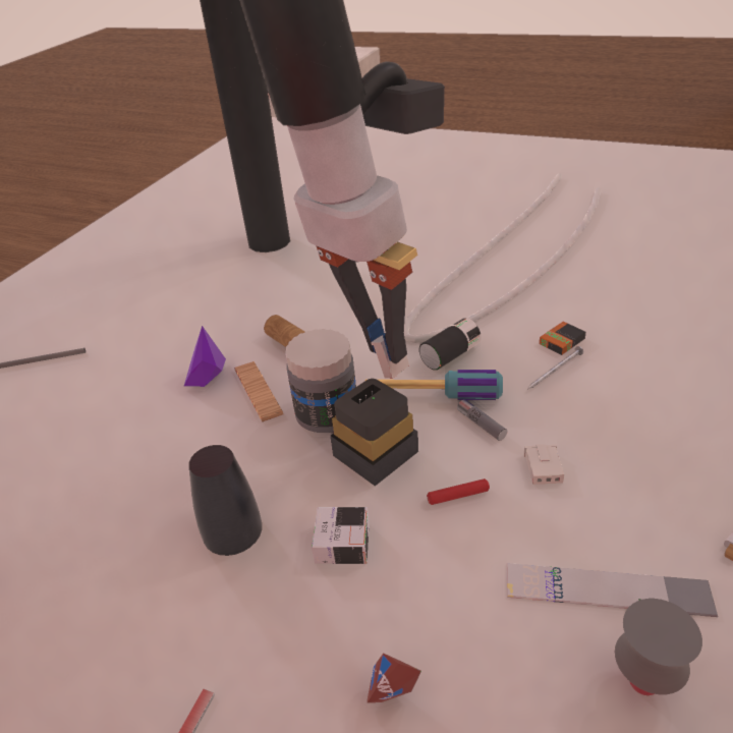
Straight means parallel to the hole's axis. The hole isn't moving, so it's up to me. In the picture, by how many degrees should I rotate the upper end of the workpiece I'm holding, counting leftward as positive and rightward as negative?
-13°
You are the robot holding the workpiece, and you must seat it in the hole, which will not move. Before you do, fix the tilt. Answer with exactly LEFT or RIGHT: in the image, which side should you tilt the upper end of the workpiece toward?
RIGHT
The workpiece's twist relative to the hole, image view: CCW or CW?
CCW
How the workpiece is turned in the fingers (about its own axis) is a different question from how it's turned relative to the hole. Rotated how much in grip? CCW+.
+8°
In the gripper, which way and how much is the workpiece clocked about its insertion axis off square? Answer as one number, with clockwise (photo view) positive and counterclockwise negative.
-8°
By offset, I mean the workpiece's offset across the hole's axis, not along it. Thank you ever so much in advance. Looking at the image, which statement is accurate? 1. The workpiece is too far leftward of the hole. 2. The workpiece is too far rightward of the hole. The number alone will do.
2
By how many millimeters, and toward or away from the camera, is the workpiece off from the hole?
18 mm away from the camera.
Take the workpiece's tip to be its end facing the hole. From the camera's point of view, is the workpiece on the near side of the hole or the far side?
The far side.
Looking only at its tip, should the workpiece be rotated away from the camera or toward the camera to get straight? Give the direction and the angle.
Away from the camera, 17°
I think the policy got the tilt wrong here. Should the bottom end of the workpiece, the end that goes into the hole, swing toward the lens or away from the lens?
away
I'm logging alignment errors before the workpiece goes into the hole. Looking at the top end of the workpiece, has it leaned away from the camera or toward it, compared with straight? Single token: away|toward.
away
